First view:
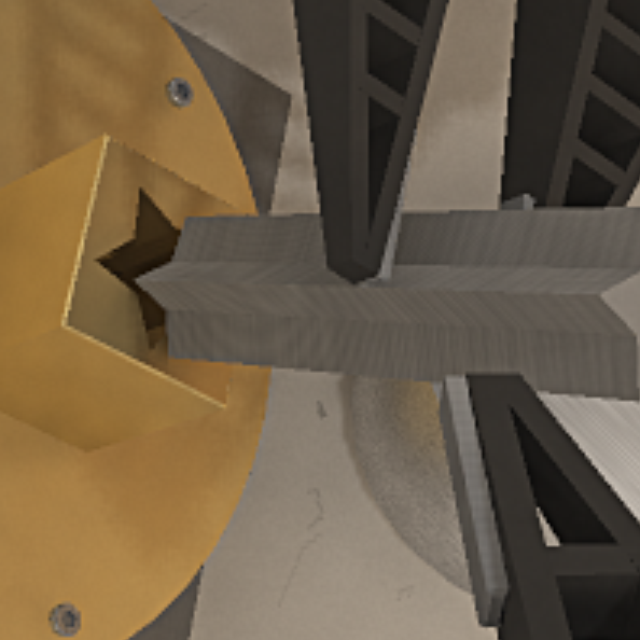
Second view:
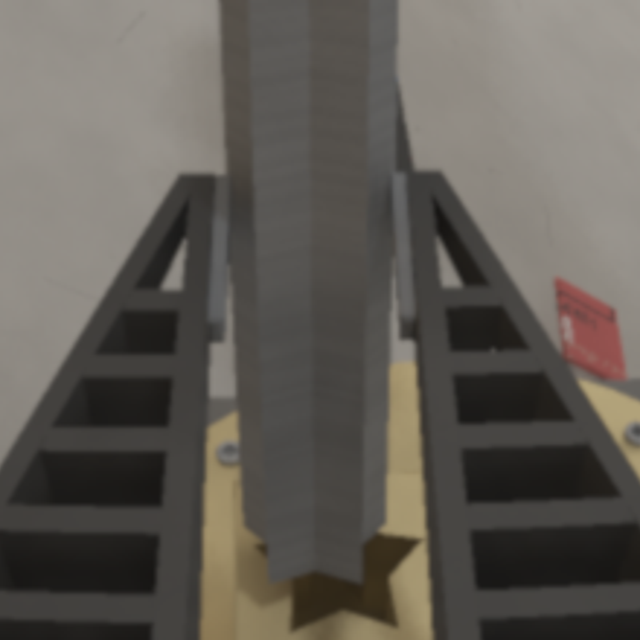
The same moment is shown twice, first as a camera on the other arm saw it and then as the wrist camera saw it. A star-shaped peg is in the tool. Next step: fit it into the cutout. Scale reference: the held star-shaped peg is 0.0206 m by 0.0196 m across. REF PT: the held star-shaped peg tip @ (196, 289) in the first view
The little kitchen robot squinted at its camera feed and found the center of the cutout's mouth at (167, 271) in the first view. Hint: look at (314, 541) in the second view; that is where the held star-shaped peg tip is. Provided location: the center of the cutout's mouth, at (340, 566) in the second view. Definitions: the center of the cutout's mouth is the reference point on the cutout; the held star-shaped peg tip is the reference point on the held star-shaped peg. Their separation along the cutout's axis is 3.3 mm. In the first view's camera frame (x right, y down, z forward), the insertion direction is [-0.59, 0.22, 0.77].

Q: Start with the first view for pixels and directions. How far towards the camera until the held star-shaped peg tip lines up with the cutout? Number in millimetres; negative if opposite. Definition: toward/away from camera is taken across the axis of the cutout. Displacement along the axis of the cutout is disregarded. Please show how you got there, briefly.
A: The first view: tip at (196, 289), cutout at (167, 271)
The second view: tip at (314, 541), cutout at (340, 566)
Let g be the gap along the axis, d the offset away from the first view's camera, and s the offset downward in the first view
s ≈ 4.2 mm
In the first view it looks 2.9 mm out along the axis: 0.66 g + 0.75 d - 0.01 s = 2.9
In the second view it looks 3.5 mm out along the axis: 0.49 g - 0.62 d + 0.61 s = 3.5
Solving: g = 3.3 mm, d = 1.1 mm
Answer: 1.1

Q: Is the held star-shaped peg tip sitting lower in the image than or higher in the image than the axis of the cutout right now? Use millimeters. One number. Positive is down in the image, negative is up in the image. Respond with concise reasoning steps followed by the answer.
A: Tip at (196, 289), cutout at (167, 271)
Gap along the axis ≈ 3.3 mm
Pushed straight in, it lands at (182, 295)
Its miss has a component of 28.4 px down in the image
Scale that way ≈ 6.82 px/mm
Offset = 28.4 / 6.82 = 4.2 mm
Answer: 4.2

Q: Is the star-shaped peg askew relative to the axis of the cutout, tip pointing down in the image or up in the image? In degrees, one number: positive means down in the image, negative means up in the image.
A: -12

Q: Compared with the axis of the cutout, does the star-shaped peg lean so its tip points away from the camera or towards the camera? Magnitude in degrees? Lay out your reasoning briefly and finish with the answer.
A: Tip at (196, 289)
50 mm back along its center line: (413, 298)
If it were straight, that would be at (443, 192)
The difference has a component of 54.3 px towards the camera
At about 5.35 px/mm, that's 54.3 / 5.35 = 10.1 mm
Its tail end leans asin(10.1 / 50) = 12° that way, so its tip points away from the camera
Answer: 12 degrees away
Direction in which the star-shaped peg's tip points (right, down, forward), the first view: [-0.50, -0.04, 0.86]
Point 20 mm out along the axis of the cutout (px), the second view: (341, 493)
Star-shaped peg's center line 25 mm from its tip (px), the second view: (313, 401)
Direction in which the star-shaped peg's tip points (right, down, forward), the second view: [0.00, 0.90, 0.44]
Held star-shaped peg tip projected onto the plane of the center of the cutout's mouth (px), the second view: (314, 552)
